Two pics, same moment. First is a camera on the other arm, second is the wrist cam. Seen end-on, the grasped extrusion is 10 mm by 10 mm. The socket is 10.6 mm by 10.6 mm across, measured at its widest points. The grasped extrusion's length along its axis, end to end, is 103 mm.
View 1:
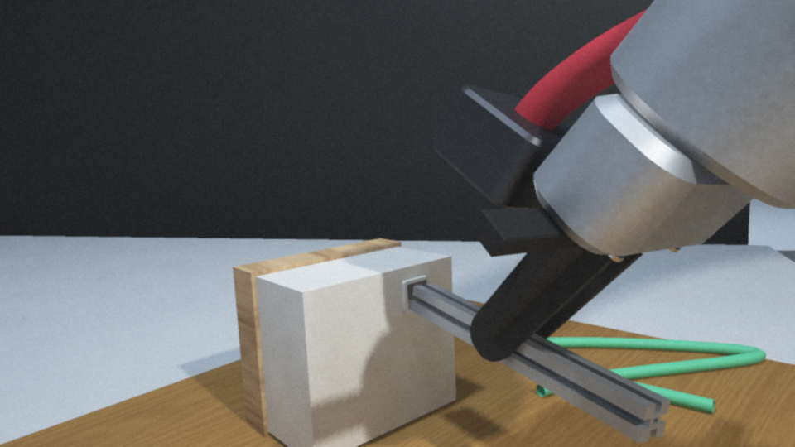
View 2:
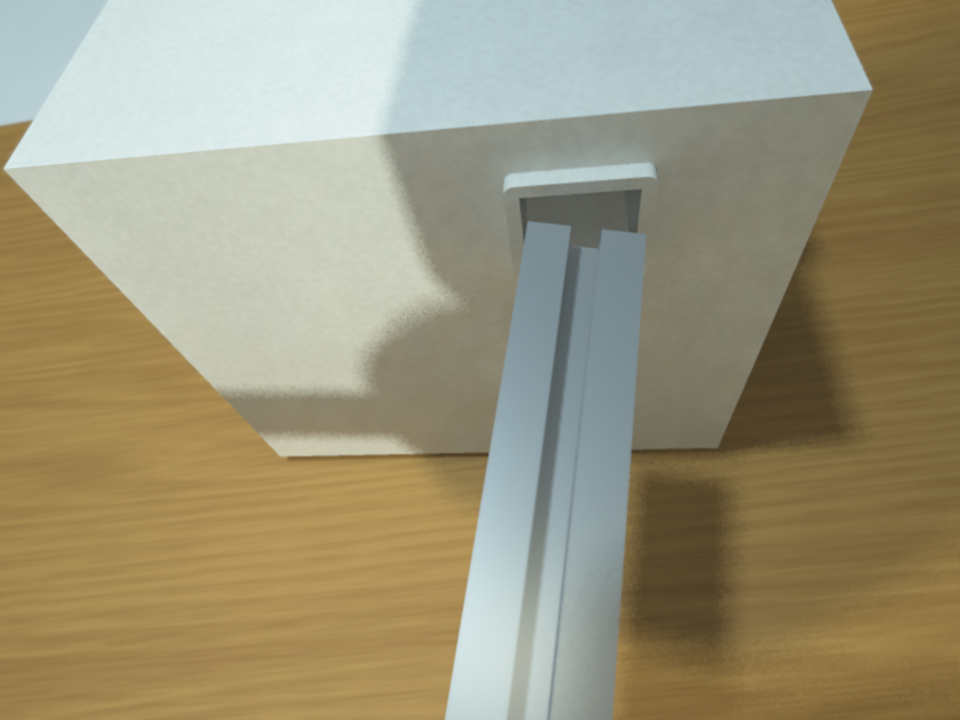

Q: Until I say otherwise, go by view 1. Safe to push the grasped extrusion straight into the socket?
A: No. Tilt the grasped extrusion's back end 8° toward the top of the picture and 5° away from the viewer, pivoting on its tip. Turn it 6° anticlockwise, as seen from its back end. Then push it straight in.
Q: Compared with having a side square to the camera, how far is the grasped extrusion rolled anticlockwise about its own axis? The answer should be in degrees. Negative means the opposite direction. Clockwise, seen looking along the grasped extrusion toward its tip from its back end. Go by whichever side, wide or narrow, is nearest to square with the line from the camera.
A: 27
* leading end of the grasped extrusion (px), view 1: (422, 296)
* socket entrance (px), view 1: (417, 294)
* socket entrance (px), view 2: (579, 235)
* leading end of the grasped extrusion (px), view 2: (580, 261)
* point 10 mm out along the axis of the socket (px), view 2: (585, 322)
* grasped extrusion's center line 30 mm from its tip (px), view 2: (539, 604)
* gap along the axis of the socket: 2.9 mm
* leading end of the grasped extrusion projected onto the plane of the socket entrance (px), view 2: (578, 237)
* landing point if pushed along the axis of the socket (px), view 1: (417, 295)
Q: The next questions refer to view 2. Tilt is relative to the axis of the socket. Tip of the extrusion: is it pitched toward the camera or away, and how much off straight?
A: Toward, 5°
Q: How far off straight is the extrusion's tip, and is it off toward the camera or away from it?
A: 5°, toward the camera
